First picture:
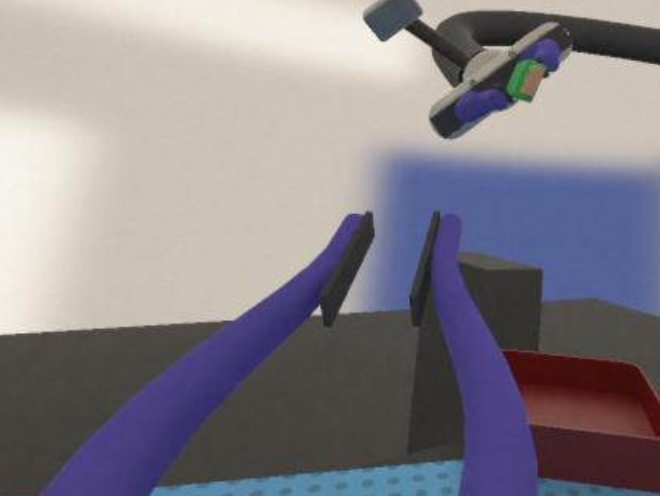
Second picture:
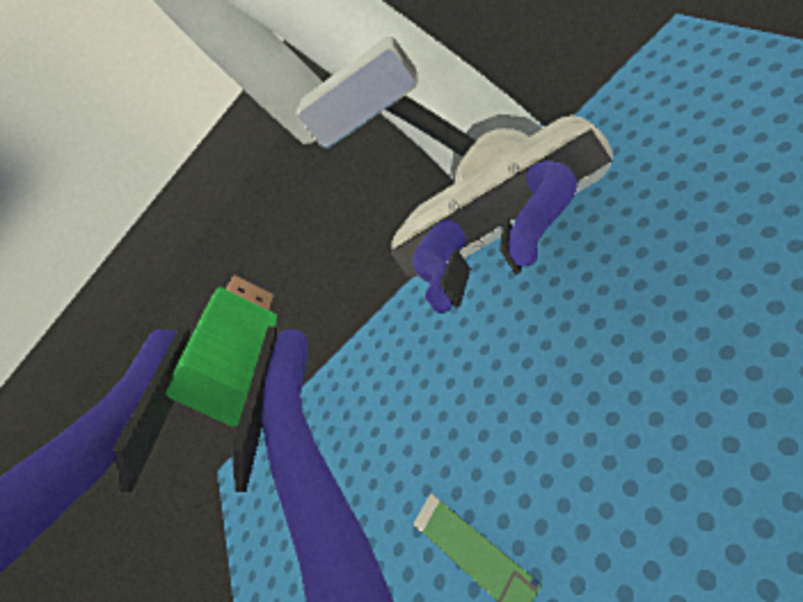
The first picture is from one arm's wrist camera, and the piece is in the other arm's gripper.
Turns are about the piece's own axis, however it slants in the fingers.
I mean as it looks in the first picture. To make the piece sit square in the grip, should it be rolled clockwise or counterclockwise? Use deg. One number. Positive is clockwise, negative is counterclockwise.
30.2
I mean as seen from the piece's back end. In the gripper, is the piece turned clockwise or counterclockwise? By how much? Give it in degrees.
clockwise, 30.2°
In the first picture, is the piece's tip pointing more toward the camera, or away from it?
toward
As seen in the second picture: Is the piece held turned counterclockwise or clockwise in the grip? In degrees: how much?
clockwise, 30.2°
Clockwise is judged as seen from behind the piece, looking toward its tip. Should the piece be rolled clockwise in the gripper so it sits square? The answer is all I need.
no
